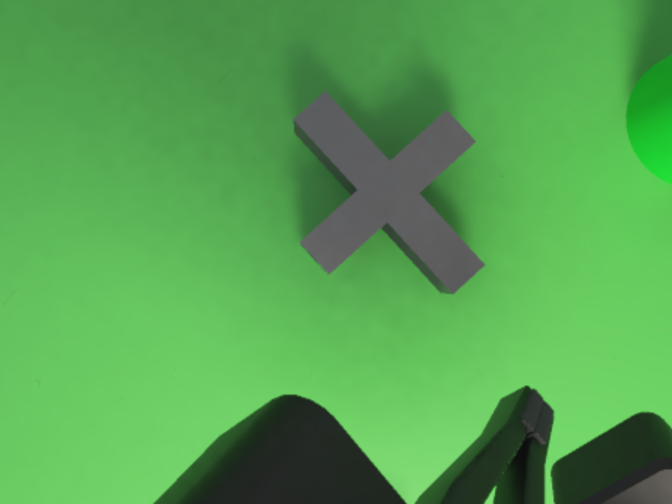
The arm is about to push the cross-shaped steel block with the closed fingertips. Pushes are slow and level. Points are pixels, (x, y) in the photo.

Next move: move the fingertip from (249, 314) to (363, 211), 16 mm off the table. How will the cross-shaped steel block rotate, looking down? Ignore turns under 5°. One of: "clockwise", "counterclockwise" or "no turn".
no turn
